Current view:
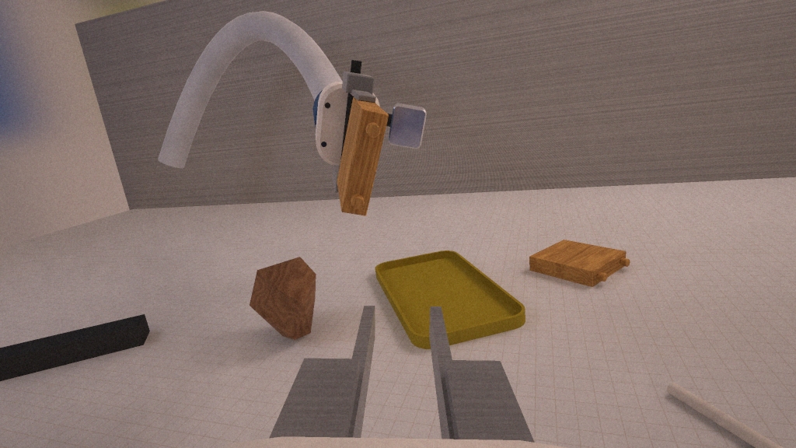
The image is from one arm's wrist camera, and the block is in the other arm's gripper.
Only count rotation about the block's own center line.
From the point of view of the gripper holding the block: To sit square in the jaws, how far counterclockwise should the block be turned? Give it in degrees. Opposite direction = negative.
-5
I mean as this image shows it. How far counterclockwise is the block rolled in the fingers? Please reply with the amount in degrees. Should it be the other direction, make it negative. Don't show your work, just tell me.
-5
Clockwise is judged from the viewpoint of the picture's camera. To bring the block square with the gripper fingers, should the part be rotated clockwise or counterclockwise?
counterclockwise
